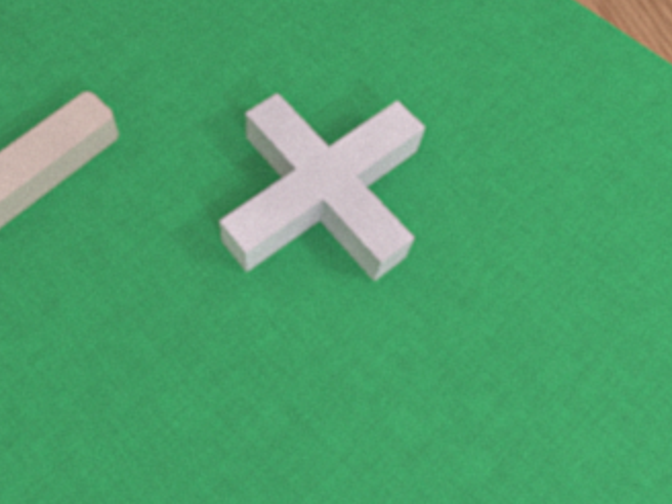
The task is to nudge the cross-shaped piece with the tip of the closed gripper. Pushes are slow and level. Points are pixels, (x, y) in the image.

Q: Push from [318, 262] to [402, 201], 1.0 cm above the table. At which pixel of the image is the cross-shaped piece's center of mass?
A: [324, 183]

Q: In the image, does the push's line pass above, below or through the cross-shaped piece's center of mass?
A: Below it

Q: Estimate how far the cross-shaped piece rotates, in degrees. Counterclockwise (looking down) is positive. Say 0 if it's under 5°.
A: 40
